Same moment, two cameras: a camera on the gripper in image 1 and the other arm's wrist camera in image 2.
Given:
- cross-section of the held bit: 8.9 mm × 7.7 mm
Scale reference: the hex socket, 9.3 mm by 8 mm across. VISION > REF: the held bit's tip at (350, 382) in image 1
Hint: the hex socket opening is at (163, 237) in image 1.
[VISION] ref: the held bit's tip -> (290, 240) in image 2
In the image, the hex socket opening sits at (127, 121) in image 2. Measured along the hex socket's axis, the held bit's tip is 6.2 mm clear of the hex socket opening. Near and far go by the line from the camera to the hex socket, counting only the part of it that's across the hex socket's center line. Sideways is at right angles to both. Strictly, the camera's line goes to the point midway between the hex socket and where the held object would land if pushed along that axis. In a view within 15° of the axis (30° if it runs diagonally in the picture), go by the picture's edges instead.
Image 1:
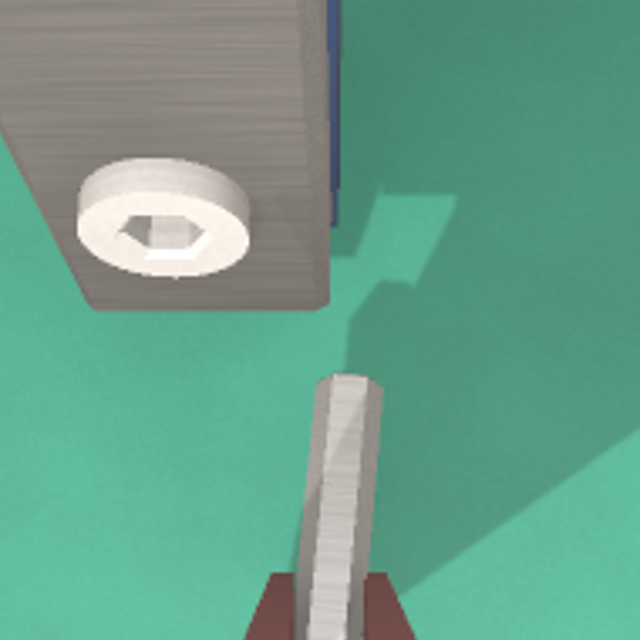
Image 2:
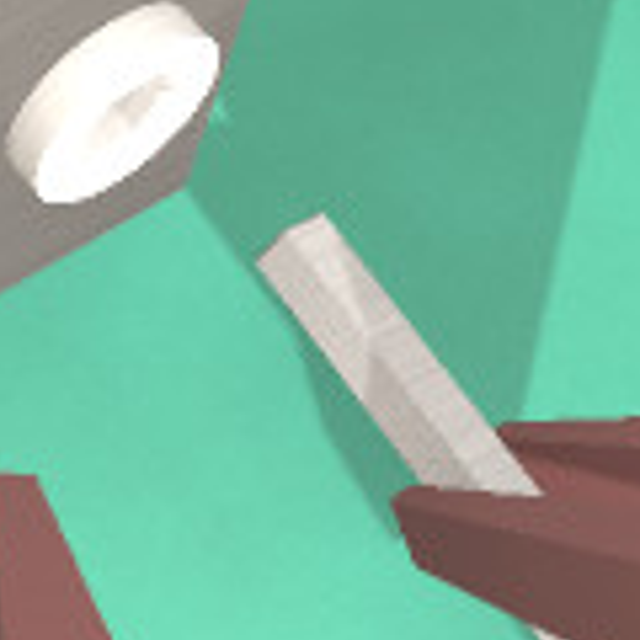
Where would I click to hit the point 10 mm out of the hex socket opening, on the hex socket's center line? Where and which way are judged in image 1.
(158, 320)
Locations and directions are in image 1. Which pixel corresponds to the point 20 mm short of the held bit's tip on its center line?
(336, 530)
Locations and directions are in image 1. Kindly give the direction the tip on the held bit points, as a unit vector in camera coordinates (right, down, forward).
[0.10, -0.97, 0.23]
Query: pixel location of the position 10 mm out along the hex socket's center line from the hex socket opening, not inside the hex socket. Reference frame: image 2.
(204, 207)
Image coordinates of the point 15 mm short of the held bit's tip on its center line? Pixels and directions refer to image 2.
(385, 364)
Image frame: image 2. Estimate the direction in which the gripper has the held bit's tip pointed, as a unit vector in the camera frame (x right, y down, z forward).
[-0.49, -0.77, 0.40]
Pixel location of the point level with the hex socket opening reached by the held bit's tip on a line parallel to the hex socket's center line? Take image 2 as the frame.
(248, 194)
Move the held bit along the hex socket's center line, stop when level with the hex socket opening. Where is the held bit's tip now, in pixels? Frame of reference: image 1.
(350, 338)
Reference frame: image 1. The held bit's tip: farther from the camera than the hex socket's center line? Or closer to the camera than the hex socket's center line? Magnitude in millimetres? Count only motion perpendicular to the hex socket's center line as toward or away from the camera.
26 mm farther
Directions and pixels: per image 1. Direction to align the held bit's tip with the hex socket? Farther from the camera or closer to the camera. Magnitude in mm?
26 mm closer
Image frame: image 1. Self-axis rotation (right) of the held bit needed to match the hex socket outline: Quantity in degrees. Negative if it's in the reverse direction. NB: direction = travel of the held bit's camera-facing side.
-1.2
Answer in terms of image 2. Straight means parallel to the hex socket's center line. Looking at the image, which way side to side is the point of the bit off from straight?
Right
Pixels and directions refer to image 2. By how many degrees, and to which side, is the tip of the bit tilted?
4.6° to the right
